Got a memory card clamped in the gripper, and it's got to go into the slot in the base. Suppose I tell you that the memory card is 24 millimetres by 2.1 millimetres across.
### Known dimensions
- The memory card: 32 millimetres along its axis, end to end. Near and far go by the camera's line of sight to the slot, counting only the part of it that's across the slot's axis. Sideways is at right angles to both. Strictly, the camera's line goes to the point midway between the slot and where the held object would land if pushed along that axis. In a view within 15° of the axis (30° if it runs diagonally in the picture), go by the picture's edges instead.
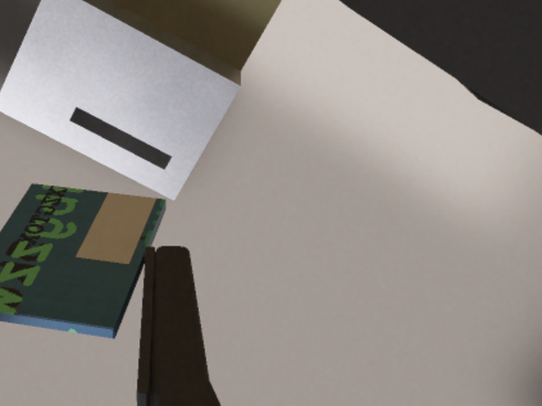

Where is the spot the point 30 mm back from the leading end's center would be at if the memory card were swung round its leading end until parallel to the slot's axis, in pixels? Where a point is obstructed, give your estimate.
(64, 279)

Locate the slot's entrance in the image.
(120, 138)

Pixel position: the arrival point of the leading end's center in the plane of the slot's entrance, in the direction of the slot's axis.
(135, 105)

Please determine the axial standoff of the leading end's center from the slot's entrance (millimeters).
55.1 mm

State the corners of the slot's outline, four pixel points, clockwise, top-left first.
(76, 106), (172, 156), (164, 170), (69, 120)

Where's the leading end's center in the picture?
(98, 195)

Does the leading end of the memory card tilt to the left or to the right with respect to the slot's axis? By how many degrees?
Right, 3°

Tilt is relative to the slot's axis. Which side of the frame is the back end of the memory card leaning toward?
Left

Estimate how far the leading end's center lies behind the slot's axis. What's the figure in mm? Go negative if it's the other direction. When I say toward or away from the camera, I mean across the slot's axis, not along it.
-9.2

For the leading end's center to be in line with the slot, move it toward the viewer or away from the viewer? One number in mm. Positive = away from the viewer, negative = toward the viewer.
9.2

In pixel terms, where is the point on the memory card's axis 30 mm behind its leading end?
(37, 312)

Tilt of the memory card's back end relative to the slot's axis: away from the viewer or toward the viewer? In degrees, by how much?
Away, 14°

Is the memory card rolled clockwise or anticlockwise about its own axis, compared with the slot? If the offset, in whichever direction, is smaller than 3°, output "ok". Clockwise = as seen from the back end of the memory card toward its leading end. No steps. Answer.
Anticlockwise

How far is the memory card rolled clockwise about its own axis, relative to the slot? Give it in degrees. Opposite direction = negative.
-27

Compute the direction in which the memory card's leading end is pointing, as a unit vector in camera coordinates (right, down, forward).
[0.22, -0.57, 0.79]
